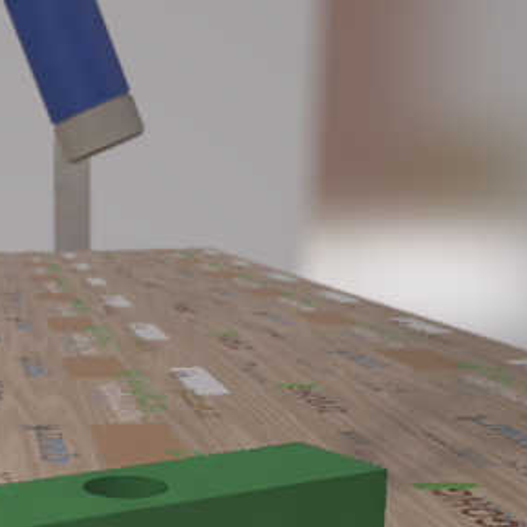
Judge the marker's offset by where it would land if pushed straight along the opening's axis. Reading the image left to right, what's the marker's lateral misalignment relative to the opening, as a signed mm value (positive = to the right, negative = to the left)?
-4.3 mm

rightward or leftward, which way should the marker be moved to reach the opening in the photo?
rightward

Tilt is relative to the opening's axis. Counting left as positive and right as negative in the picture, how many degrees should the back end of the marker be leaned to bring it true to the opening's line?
-21°

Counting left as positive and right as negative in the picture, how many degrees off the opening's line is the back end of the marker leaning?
21°
